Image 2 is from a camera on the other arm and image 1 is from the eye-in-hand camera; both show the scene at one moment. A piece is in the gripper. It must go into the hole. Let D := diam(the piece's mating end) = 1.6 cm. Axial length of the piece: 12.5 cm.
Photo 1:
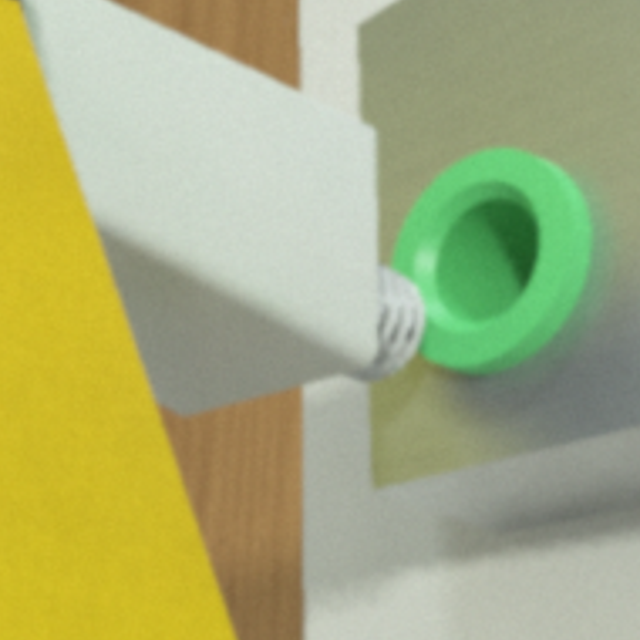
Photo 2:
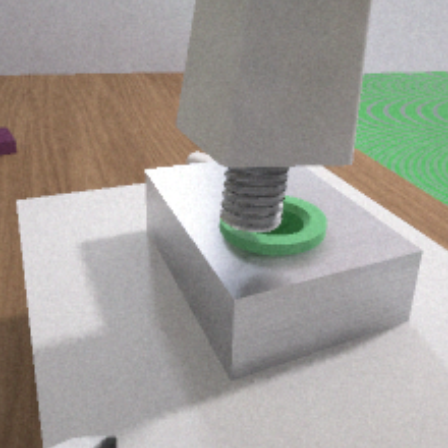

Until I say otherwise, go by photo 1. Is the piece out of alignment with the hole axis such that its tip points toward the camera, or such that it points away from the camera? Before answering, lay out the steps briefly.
If it were straight, the piece would be seen about 50° from end-on
It's seen about 46° from end-on
Its rear end leans 50 - 46 = 4° toward the camera, so its tip points away from the camera
Final answer: Away

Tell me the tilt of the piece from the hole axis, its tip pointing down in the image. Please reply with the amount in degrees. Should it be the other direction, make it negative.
5

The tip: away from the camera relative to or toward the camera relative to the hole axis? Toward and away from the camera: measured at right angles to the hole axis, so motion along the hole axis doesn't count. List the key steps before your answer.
Photo 1: tip at (379, 328), hole at (474, 255)
Photo 2: tip at (250, 219), hole at (273, 216)
Let g be the gap along the axis, d the offset away from photo 1's camera, and s the offset downward in photo 1
s ≈ 13.8 mm
In photo 1 it looks 7.0 mm out along the axis: 0.74 g + 0.67 d - 0.03 s = 7.0
In photo 2 it looks -5.8 mm across the axis (right is positive): -1.0 d - 0.08 s = -5.8
Solving: g = 5.8 mm, d = 4.7 mm
Final answer: Away
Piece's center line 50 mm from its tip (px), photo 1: (93, 180)
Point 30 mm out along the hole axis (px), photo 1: (294, 180)
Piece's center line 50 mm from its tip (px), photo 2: (278, 15)
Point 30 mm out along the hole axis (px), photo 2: (280, 114)
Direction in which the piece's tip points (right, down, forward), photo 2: [-0.15, 0.95, 0.28]
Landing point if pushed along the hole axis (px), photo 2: (249, 239)
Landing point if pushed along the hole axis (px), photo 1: (411, 341)

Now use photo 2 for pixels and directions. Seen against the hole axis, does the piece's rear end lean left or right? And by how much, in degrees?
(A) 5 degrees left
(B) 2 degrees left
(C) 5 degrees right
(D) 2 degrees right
C
